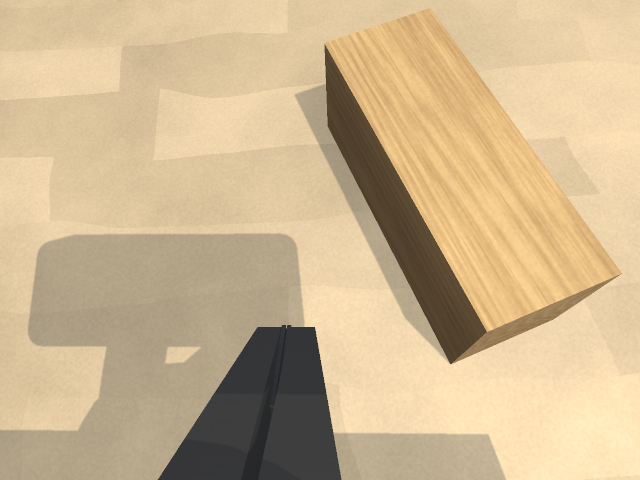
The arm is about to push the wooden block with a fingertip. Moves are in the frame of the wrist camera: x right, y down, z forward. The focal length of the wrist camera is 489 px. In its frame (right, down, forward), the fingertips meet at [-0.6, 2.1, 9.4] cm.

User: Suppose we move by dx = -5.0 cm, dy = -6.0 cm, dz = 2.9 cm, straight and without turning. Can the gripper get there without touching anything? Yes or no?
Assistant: Yes

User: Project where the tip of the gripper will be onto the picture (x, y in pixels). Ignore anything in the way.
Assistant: [97, 85]
